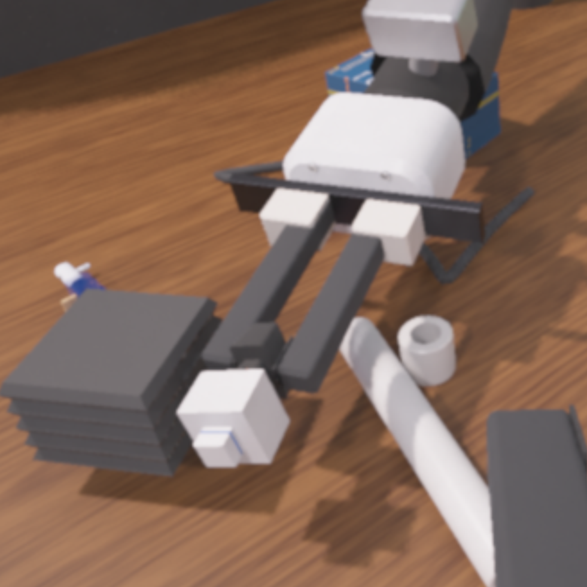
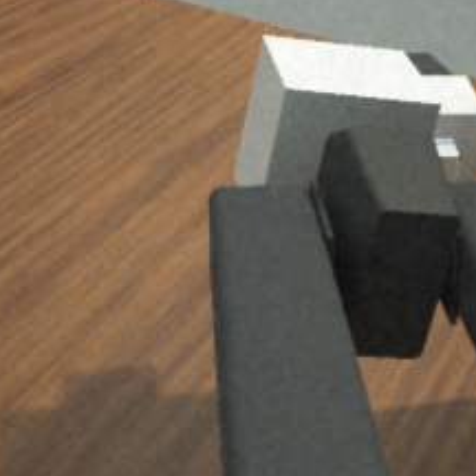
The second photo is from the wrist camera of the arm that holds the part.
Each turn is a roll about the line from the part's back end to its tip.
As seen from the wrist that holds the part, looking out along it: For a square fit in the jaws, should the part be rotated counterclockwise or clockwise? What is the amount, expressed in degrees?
10° counterclockwise
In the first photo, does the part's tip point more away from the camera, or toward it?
toward
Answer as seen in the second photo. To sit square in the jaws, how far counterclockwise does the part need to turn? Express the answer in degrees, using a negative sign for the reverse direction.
10
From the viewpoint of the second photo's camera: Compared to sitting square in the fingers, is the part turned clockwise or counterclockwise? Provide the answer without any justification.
clockwise
